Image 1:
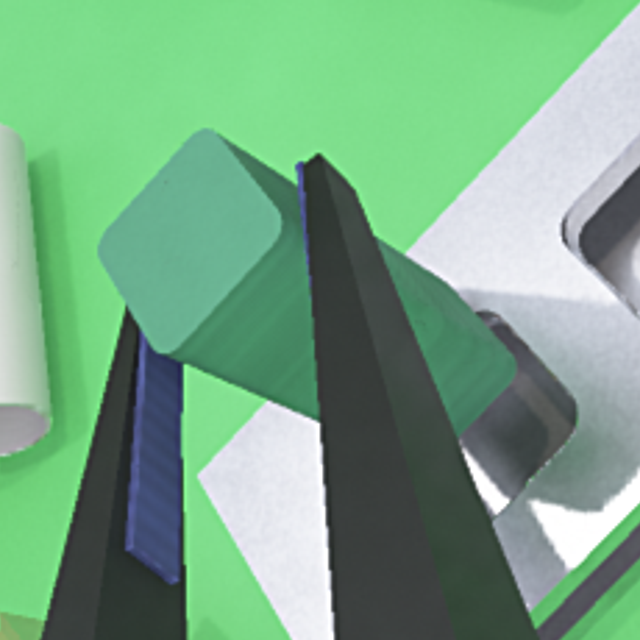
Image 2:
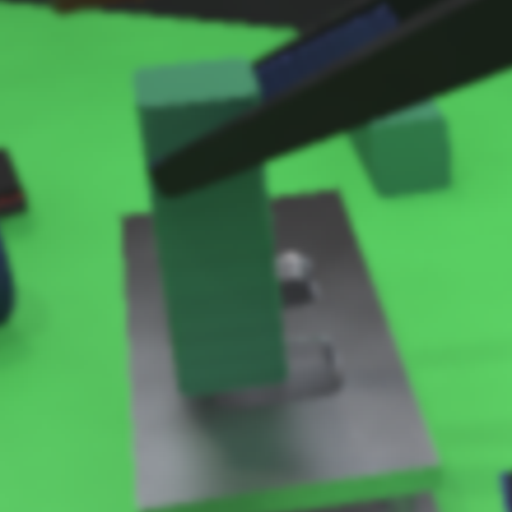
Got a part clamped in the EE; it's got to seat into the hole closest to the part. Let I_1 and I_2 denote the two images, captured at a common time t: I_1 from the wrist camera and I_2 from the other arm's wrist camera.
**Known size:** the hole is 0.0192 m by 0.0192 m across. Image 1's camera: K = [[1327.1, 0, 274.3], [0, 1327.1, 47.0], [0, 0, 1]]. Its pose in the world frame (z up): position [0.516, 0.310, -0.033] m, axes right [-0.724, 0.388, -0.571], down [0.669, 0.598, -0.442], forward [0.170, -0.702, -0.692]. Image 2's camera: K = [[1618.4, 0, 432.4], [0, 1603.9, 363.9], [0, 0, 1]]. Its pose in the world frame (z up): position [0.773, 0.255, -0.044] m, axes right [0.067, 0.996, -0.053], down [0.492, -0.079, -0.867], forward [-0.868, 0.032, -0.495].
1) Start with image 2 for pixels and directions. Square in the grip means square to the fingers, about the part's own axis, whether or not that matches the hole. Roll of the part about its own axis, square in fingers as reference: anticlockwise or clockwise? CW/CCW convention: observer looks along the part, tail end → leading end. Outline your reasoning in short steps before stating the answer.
Across its leading end, its midline runs from (175, 370) to (284, 356)
Square in the fingers, that would run from (176, 364) to (284, 362)
So it's rolled about 13° anticlockwise
Answer: anticlockwise
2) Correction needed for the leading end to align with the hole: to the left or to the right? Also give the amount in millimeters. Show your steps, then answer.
Leading end at (230, 363), hole at (275, 371)
Gap along the axis ≈ 2.5 mm
Pushed straight in, it lands at (232, 377)
Its miss has a component of 44.3 px to the left
Scale that way ≈ 6.46 px/mm
Offset = 44.3 / 6.46 = 6.9 mm
Answer: 6.9 mm right
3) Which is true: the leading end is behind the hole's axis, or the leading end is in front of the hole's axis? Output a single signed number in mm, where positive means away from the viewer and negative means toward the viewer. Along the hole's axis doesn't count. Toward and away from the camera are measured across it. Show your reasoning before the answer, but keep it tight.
Image 2: leading end at (230, 363), hole at (275, 371)
Image 1: leading end at (430, 370), hole at (475, 417)
Let g be the gap along the axis, d the offset away from image 2's camera, and s the offset to the right in image 2
s ≈ -6.8 mm
In image 2 it looks 2.0 mm out along the axis: 0.87 g + 0.49 d + 0.01 s = 2.0
In image 1 it looks -2.3 mm across the axis (down is positive): -0.93 d + 0.38 s = -2.3
Solving: g = 2.5 mm, d = -0.3 mm
Answer: -0.3
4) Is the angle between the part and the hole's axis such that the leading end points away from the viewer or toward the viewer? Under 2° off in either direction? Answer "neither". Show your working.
Leading end at (230, 363)
30 mm back along its center line: (207, 186)
If it were straight, that would be at (206, 186)
The difference has a component of 0.3 px toward the viewer
At about 2.65 px/mm, that's 0.3 / 2.65 = 0.1 mm
Its tail end leans asin(0.1 / 30) = 0° that way
Answer: neither
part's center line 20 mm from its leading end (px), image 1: (338, 320)
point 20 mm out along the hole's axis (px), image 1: (385, 369)
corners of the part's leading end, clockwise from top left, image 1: (438, 272), (524, 368), (421, 475), (344, 372)
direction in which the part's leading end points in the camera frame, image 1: [0.57, 0.44, 0.69]
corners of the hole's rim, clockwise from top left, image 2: (209, 350), (328, 334), (345, 392), (219, 410)
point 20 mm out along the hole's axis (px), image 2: (262, 256)
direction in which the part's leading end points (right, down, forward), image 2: [0.05, 0.87, 0.50]
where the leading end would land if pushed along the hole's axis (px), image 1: (441, 376)
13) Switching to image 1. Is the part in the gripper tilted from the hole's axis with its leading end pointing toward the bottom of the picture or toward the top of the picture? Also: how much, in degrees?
0°
